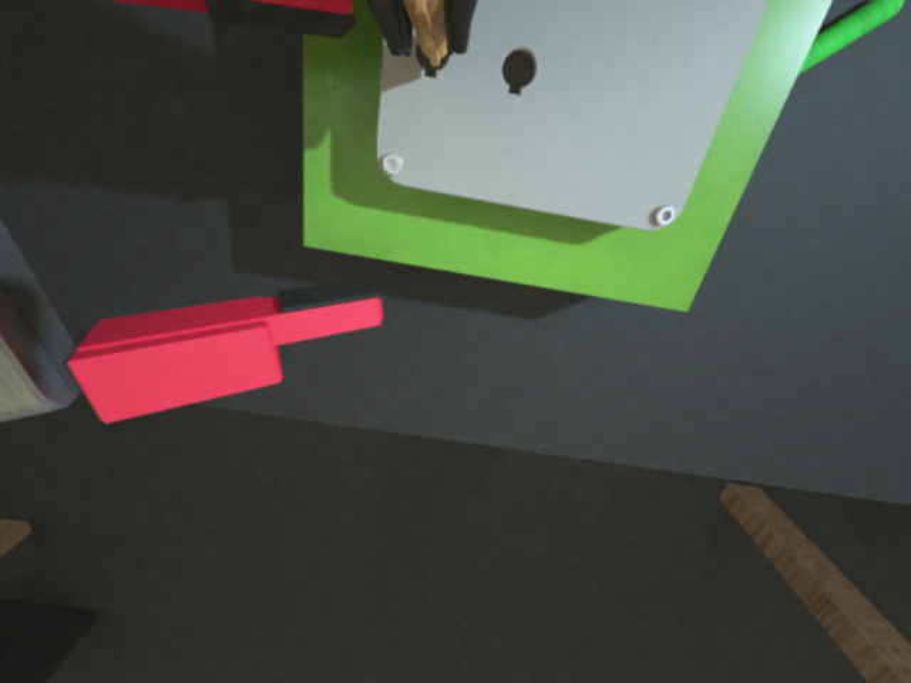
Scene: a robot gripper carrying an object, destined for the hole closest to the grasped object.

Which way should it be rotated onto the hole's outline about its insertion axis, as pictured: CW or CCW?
CW

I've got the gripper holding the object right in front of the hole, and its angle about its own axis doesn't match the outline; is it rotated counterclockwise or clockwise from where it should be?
It's rotated 11° counterclockwise from where it should be.

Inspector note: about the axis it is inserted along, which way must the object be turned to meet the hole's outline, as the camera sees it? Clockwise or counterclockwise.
clockwise

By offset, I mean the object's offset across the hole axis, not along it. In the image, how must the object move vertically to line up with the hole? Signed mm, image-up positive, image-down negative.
-0.8 mm

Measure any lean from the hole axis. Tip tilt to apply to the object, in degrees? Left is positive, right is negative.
+2°

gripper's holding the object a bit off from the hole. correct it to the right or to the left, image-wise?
to the left

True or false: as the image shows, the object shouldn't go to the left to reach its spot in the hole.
False
